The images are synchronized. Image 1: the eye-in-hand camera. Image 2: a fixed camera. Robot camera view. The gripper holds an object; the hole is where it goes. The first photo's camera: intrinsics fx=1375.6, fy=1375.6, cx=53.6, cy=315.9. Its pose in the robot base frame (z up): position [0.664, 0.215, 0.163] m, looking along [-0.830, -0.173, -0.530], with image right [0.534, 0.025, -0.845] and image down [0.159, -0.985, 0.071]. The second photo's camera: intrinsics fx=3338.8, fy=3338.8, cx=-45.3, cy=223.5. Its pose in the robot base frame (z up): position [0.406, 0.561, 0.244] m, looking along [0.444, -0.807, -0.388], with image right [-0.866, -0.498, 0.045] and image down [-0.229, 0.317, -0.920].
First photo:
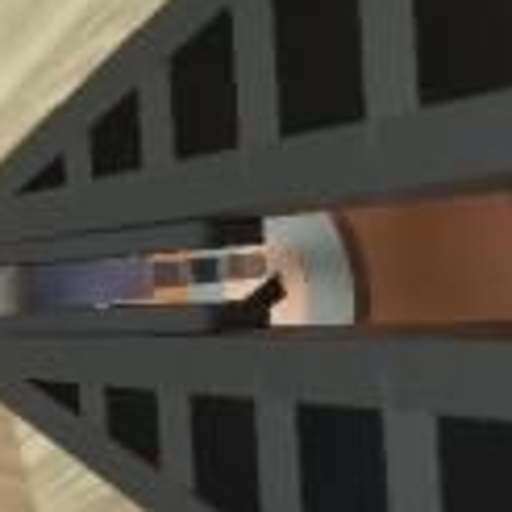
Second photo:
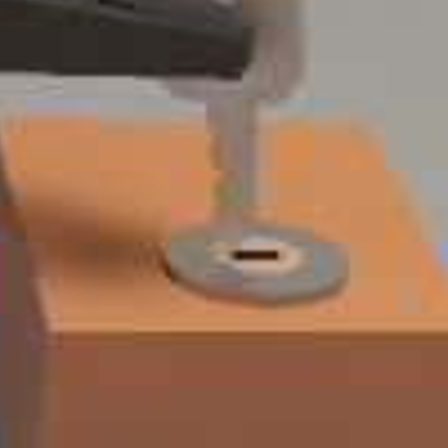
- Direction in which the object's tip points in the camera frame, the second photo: [0.05, 0.94, 0.34]

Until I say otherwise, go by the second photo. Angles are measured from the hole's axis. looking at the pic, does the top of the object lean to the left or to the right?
left

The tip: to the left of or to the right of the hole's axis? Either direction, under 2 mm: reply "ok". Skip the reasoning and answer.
Left
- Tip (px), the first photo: (258, 265)
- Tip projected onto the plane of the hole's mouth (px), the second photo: (233, 261)

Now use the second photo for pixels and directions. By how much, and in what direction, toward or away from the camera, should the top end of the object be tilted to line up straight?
2.5° toward the camera

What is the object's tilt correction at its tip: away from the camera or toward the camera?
The tip needs 2.5° away from the camera.
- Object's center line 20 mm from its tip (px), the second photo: (231, 97)

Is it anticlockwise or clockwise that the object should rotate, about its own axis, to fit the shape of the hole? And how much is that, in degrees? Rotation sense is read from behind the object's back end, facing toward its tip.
25.0° anticlockwise

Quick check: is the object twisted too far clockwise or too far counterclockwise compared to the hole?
clockwise
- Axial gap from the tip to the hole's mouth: 2.3 mm
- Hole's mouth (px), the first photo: (264, 297)
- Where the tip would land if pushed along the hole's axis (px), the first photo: (277, 263)

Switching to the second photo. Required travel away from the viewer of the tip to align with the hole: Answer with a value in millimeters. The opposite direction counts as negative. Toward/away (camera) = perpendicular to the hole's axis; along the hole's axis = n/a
+2.6

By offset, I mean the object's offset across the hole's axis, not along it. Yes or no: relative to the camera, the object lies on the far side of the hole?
No
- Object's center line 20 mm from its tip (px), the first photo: (99, 280)
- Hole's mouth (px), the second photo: (255, 255)
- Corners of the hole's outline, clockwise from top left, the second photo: (230, 251), (278, 251), (281, 259), (233, 259)
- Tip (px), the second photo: (234, 245)

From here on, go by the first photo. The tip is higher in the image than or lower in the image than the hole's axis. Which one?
Higher

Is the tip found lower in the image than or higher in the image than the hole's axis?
Higher
